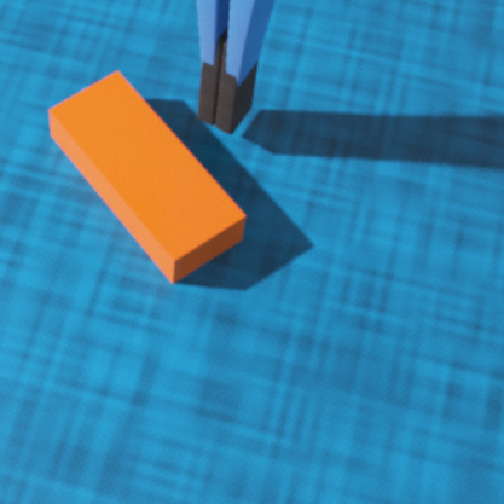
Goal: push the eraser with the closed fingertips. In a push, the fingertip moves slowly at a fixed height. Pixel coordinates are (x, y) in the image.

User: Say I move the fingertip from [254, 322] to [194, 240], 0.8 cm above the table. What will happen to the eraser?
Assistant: It slides along with almost no turn.

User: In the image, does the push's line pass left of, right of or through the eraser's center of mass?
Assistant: Through it
